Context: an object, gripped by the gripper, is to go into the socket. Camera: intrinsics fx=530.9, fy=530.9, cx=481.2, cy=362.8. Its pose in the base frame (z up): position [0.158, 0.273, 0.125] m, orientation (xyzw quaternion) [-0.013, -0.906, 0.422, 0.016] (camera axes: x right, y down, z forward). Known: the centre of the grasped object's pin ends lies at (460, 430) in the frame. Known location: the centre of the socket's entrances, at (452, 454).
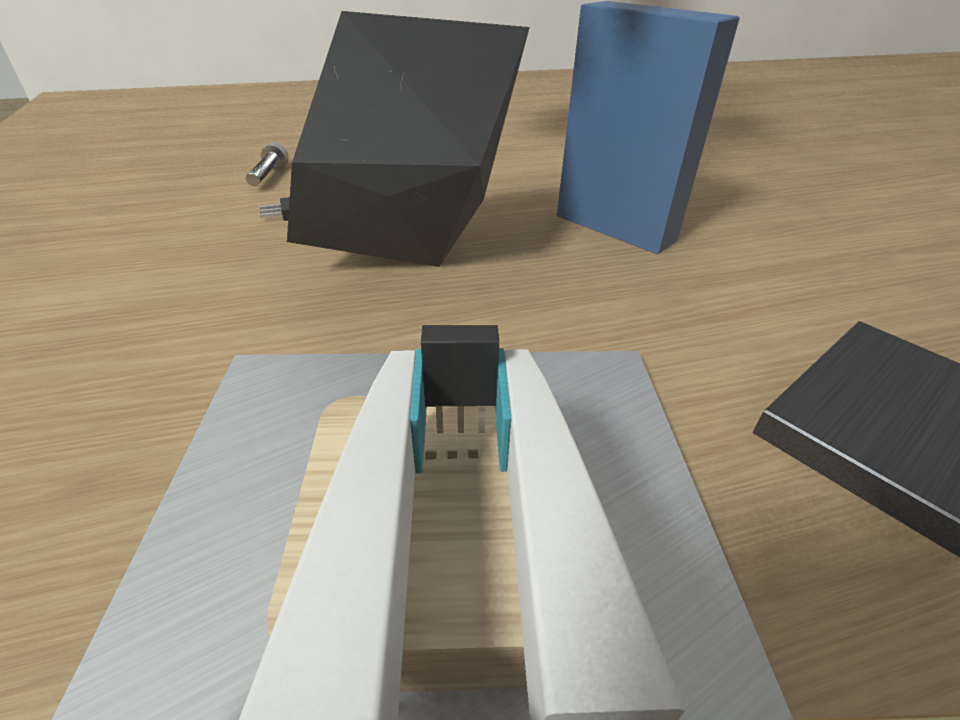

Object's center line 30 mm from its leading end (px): (460, 333)
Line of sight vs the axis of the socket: 40 degrees
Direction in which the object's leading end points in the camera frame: [-0.02, 0.77, 0.64]
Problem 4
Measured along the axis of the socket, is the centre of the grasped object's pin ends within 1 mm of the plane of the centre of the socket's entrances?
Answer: No
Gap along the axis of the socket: 3.0 mm
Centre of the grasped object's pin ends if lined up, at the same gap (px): (452, 445)
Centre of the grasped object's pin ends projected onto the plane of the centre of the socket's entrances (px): (461, 439)
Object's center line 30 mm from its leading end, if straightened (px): (459, 333)
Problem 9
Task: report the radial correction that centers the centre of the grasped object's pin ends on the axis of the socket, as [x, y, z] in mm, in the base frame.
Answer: [2.1, 4.8, 0.0]
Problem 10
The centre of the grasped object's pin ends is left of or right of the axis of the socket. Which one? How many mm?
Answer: Right, 2.2 mm
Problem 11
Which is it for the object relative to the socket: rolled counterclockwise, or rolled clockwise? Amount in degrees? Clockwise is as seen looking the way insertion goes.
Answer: 0 degrees
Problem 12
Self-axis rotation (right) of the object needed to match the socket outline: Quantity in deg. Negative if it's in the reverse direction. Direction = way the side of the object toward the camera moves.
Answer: 0
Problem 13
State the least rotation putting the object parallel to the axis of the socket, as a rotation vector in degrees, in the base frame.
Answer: [0, 0, 0]
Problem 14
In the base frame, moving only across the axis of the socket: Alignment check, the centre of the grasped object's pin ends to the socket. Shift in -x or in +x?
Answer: +x
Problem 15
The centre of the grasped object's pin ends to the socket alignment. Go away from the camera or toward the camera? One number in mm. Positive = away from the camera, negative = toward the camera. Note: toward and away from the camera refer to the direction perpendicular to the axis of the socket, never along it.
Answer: -4.8
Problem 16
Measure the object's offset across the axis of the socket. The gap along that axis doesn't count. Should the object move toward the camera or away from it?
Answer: toward
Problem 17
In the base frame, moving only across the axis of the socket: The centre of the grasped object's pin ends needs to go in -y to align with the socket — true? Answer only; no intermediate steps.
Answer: No
